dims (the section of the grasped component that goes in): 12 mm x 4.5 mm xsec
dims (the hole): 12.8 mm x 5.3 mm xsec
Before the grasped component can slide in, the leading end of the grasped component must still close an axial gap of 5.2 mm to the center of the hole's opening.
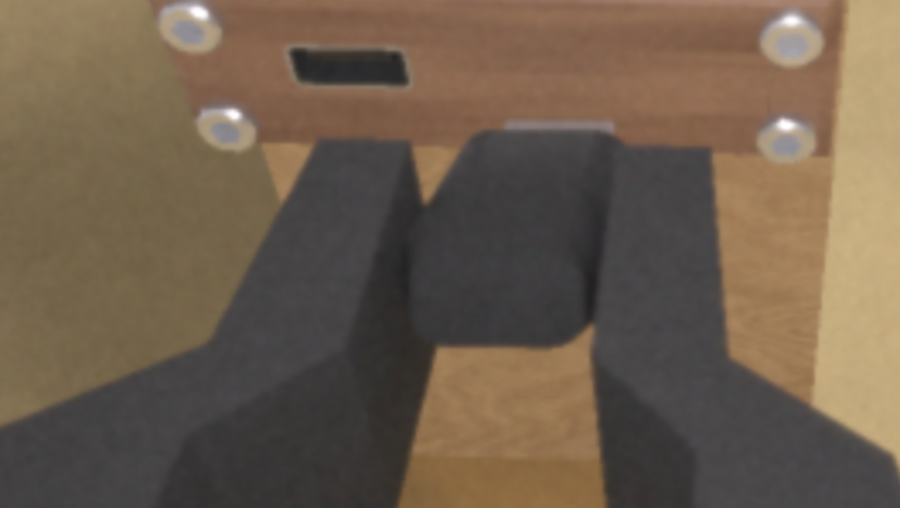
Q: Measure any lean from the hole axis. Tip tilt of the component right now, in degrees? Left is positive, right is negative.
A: -6.7°

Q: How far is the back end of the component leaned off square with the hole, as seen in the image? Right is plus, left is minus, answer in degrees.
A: -6.7°
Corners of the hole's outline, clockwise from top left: (287, 47), (402, 50), (410, 86), (298, 83)
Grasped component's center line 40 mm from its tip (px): (501, 290)
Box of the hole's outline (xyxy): [287, 47, 410, 86]
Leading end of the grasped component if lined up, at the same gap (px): (337, 98)
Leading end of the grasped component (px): (560, 140)
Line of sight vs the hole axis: 44.1°
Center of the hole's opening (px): (349, 67)
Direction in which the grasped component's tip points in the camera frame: [0.00, -0.28, 0.96]
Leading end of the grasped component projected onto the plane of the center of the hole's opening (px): (566, 108)

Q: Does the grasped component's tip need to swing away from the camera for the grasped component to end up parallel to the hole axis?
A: No

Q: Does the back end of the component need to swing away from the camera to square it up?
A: Yes

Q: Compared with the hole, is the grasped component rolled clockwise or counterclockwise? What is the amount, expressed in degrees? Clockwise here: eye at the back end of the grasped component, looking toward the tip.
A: 0.0°
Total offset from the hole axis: 24.5 mm
